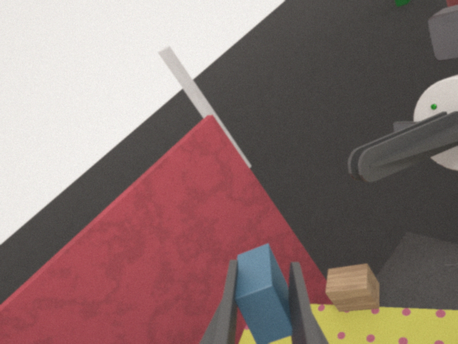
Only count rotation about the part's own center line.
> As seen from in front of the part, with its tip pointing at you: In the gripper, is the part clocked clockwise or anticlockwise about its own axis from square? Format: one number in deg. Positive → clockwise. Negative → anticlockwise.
24
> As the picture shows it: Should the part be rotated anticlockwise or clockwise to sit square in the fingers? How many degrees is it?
clockwise, 24°
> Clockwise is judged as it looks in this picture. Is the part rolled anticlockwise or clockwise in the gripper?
anticlockwise
